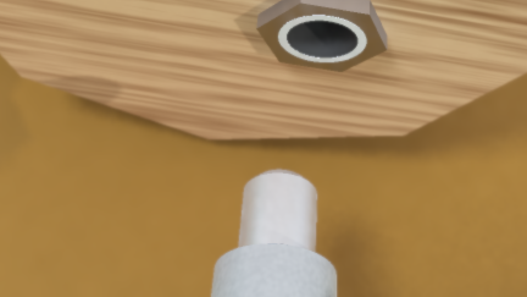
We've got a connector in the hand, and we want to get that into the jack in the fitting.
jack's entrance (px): (322, 39)
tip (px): (280, 183)
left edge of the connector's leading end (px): (255, 182)
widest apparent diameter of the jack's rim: 72 px
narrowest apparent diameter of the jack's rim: 38 px
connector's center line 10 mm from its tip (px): (277, 246)
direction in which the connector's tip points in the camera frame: [0.04, -0.69, 0.72]
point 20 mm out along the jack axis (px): (314, 162)
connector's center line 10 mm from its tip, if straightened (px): (274, 251)
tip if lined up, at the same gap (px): (314, 162)
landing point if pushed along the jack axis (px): (291, 65)
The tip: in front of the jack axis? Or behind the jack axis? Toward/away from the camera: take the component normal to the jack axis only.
behind
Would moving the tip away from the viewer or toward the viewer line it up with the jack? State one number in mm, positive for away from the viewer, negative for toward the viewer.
-9
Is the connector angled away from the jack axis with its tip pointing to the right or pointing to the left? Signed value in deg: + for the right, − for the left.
-2
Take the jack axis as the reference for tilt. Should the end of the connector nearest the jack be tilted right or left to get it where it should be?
right
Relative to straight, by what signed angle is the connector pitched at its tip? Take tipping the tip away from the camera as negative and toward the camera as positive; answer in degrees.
-10°
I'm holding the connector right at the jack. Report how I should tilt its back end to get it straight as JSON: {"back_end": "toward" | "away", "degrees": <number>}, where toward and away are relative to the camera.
{"back_end": "away", "degrees": 10}
